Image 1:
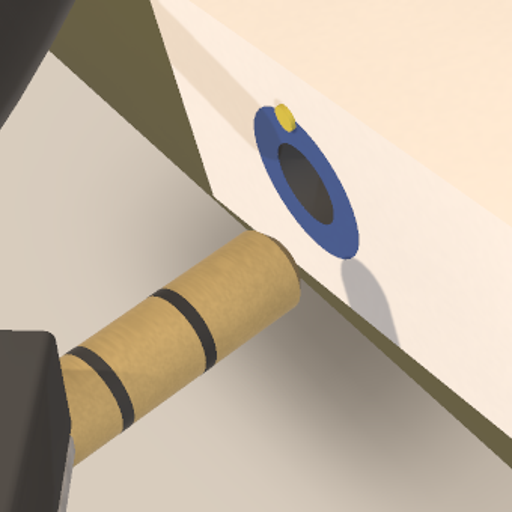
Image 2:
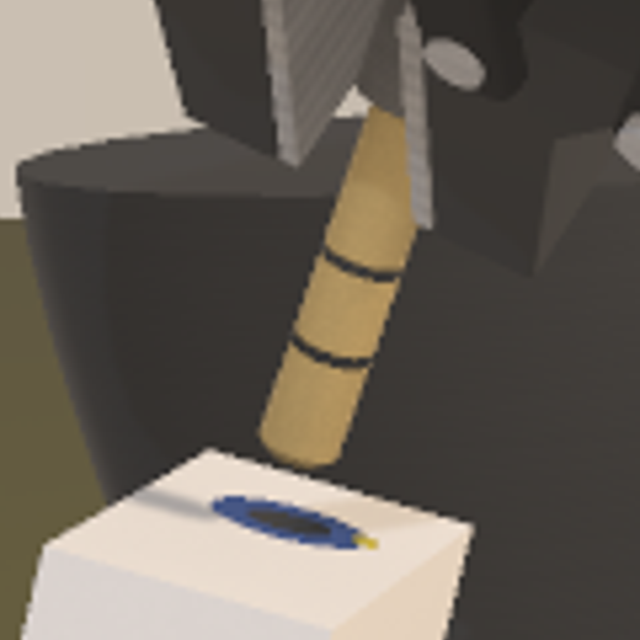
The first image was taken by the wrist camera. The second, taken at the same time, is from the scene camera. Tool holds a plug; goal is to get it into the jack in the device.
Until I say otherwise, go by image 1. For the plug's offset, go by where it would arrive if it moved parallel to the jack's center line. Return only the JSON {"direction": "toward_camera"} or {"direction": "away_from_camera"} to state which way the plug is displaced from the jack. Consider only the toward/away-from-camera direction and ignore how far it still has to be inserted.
{"direction": "toward_camera"}

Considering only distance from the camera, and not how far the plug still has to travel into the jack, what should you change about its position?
Move it farther from the camera

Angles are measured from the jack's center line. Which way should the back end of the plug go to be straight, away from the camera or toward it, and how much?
Away from the camera, 12 degrees.

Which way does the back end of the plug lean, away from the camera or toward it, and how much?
Toward the camera, 12 degrees.
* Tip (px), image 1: [278, 263]
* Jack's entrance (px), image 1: [306, 184]
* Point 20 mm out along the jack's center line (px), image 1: [82, 327]
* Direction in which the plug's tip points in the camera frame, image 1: [0.69, -0.58, 0.43]
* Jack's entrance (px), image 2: [289, 522]
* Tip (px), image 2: [295, 454]
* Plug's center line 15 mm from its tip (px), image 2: [354, 280]
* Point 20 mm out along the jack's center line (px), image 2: [350, 276]
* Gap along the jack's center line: 6.6 mm
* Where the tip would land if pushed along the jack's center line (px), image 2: [275, 535]
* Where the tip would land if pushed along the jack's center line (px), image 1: [350, 215]

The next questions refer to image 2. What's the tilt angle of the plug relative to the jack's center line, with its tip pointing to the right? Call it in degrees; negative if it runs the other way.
-5

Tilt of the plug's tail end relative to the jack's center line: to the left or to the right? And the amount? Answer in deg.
5° right
